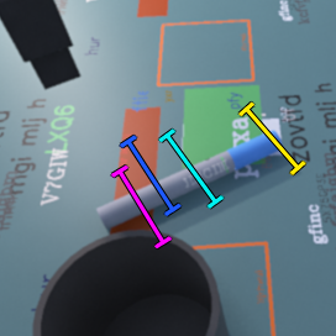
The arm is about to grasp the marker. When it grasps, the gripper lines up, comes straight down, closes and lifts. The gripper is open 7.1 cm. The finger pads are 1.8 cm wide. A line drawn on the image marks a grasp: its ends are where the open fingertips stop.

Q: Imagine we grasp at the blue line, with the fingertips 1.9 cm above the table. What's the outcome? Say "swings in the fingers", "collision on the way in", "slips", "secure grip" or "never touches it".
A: never touches it
